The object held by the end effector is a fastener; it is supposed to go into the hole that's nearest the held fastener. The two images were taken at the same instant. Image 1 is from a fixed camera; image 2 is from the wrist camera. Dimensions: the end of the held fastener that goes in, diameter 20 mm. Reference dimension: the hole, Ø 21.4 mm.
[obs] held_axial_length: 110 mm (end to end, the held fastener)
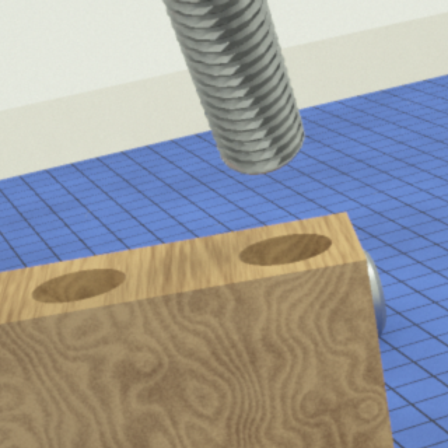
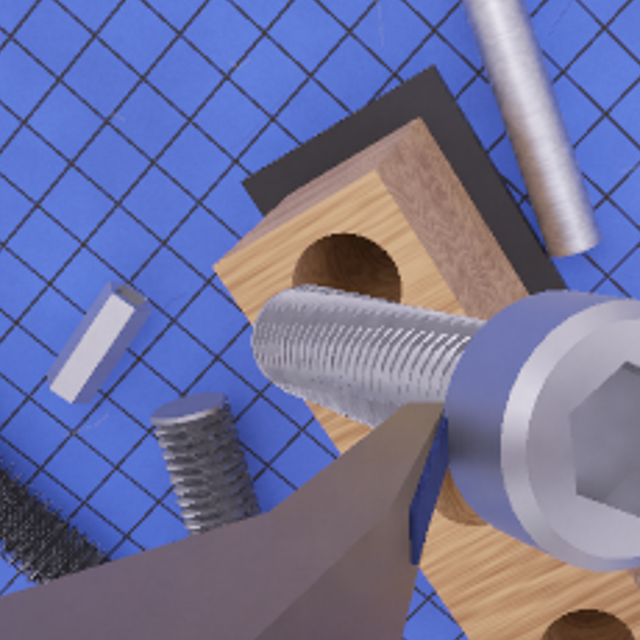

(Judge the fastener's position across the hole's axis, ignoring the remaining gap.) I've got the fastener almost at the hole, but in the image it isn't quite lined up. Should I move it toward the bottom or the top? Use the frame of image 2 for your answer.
top

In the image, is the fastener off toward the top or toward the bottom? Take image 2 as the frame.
Bottom

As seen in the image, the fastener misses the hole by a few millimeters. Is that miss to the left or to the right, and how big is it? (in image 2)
To the left, 4.2 mm

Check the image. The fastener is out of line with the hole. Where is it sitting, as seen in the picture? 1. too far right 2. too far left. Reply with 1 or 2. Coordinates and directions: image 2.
2

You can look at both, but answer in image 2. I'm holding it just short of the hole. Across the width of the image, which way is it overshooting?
To the left.

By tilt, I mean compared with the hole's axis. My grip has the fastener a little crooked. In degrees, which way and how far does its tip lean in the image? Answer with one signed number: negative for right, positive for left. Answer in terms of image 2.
30.9°

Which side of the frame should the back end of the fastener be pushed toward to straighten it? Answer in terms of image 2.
Left

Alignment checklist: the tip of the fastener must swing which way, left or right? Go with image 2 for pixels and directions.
right

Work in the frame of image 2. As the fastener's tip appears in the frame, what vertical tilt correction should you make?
Tip tilted up
